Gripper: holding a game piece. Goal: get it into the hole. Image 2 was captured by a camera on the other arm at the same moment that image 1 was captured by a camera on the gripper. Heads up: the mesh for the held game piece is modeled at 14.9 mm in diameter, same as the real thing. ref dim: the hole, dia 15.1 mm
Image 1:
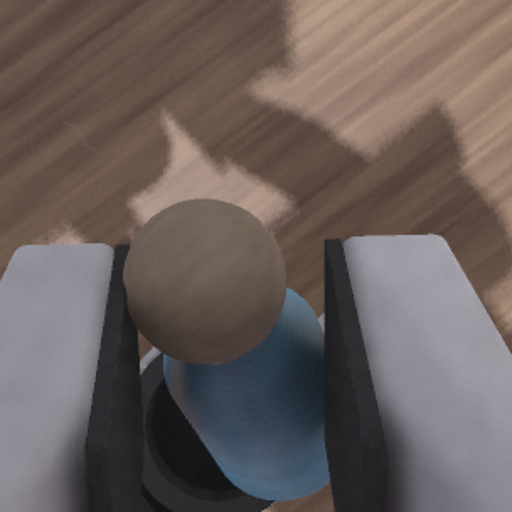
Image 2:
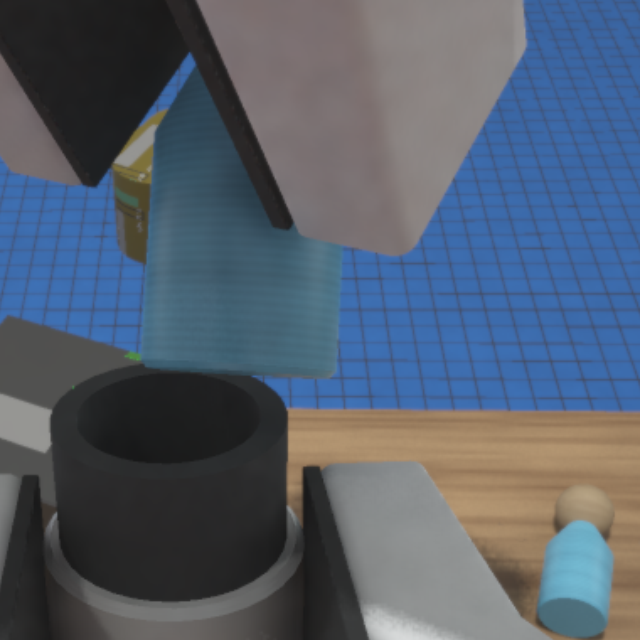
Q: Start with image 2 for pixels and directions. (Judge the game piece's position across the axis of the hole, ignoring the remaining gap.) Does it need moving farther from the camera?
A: Yes.
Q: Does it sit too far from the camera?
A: No.
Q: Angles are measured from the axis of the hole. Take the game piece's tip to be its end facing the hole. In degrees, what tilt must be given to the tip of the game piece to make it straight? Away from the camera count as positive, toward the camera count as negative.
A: +29°
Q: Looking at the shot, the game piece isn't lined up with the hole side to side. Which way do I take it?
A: Left
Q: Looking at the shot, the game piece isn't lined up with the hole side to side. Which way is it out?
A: Right
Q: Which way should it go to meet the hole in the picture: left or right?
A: Left
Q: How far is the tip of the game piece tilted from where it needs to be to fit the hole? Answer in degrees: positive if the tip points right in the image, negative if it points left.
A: -5°
